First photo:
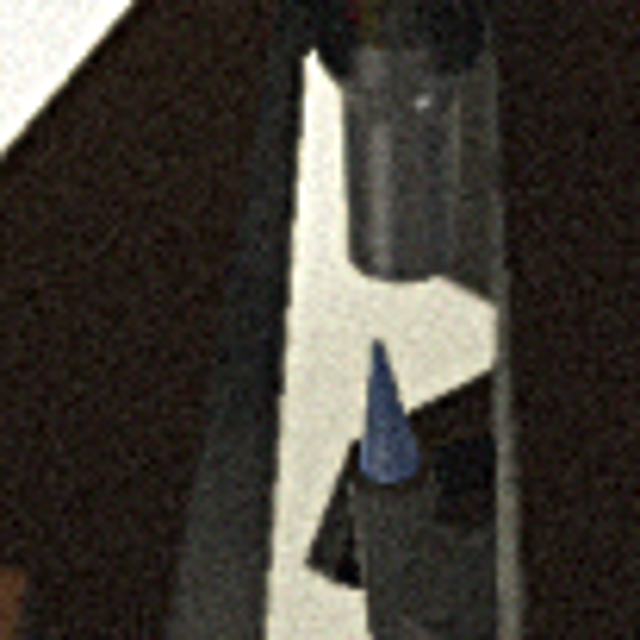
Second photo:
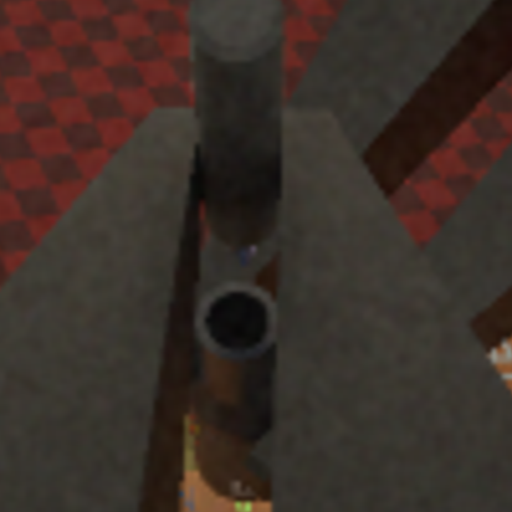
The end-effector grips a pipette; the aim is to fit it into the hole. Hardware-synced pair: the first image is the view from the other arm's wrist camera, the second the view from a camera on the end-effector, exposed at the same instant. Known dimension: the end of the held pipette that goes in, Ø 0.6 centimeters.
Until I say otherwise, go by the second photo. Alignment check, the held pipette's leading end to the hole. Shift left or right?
left
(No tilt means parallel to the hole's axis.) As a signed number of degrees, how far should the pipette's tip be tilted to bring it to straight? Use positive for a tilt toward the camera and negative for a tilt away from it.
+4°
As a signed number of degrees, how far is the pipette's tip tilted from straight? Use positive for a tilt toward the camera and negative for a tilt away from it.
-4°
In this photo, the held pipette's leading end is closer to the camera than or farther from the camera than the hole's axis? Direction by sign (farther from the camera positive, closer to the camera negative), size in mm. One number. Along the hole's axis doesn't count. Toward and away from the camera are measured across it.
4.8
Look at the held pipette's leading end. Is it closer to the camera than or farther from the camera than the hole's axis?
farther
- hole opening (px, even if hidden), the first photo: (402, 249)
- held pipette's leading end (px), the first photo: (377, 342)
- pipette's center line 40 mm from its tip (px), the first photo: (406, 610)
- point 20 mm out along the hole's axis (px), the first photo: (406, 406)
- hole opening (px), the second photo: (237, 320)
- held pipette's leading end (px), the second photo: (244, 261)
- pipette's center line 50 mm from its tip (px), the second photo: (238, 93)
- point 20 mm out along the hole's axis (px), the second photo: (234, 258)
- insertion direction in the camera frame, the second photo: [0.01, 0.58, 0.82]
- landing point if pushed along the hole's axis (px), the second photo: (245, 285)
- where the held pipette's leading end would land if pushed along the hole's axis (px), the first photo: (375, 277)
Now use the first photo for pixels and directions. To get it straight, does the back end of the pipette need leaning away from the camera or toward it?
Toward the camera
